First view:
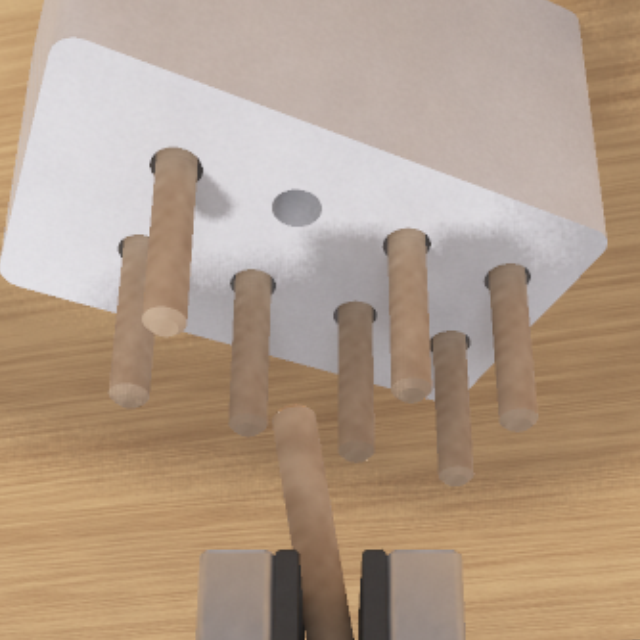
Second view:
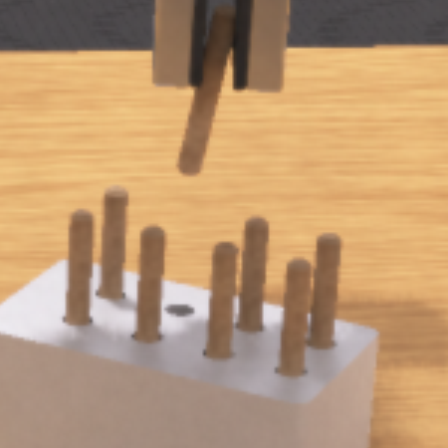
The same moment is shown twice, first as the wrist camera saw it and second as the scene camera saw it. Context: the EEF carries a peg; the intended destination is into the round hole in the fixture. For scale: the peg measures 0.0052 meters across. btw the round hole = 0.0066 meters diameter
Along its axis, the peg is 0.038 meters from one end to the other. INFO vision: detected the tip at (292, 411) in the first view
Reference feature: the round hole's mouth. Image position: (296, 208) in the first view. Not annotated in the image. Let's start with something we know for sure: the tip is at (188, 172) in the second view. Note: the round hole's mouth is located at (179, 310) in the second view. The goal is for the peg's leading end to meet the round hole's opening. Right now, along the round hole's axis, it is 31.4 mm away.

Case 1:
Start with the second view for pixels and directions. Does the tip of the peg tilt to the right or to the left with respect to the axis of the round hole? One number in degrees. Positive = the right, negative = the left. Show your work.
Tip at (188, 172)
30 mm back along its center line: (219, 41)
If it were straight, that would be at (196, 35)
The difference has a component of 23.3 px to the right
At about 4.88 px/mm, that's 23.3 / 4.88 = 4.8 mm
Its rear end leans asin(4.8 / 30) = 9° that way, so its tip points to the left
=> -9
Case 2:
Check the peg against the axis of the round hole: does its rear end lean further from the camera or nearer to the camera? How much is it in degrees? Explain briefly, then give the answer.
If it were straight, the peg would be seen about 69° from end-on
It's seen about 66° from end-on
Its rear end leans 69 - 66 = 3° nearer to the camera, so its tip points further from the camera
=> nearer, 3 deg
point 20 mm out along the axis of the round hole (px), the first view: (294, 333)
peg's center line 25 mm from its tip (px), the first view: (325, 607)
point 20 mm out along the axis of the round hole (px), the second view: (185, 223)
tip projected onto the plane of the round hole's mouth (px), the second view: (179, 309)
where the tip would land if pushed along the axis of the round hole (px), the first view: (296, 207)
